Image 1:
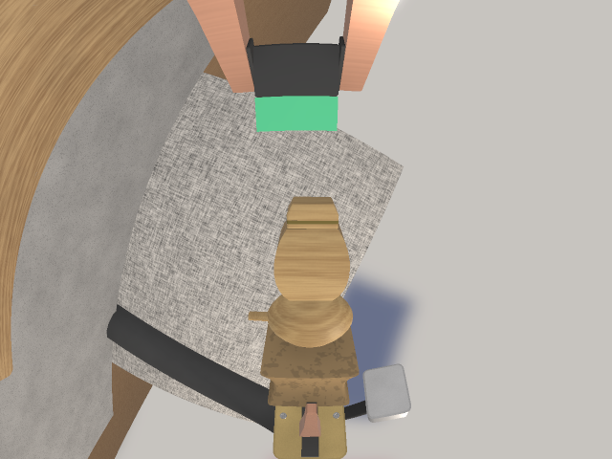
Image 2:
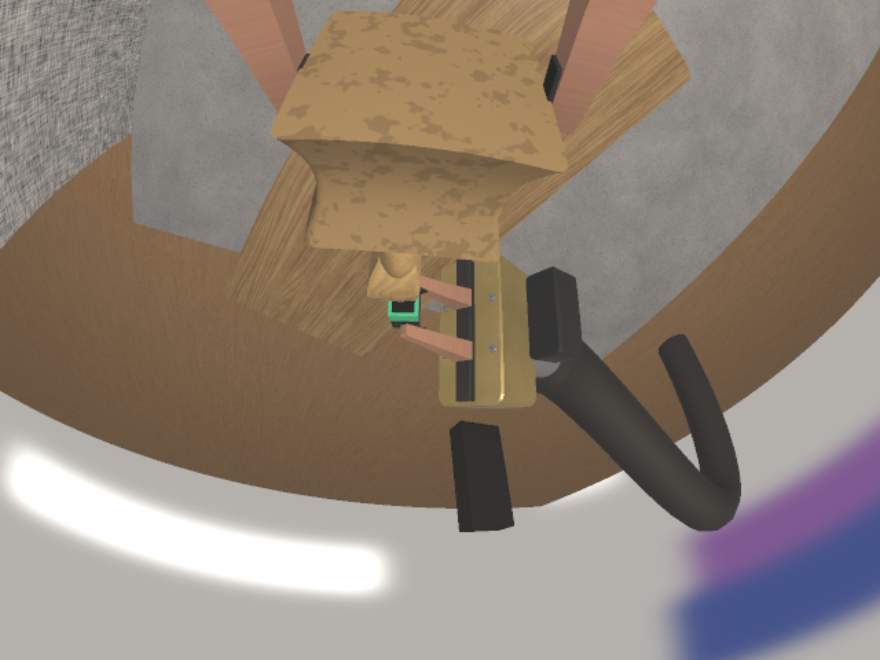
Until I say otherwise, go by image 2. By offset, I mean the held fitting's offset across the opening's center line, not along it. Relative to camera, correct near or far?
Far
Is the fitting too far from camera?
No
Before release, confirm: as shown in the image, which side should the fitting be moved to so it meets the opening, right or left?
Right
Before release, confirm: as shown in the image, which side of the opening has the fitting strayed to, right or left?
Left
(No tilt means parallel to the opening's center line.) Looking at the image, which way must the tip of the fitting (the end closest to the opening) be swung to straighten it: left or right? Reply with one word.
right
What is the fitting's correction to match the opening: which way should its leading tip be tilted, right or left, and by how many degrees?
Right, 9 degrees
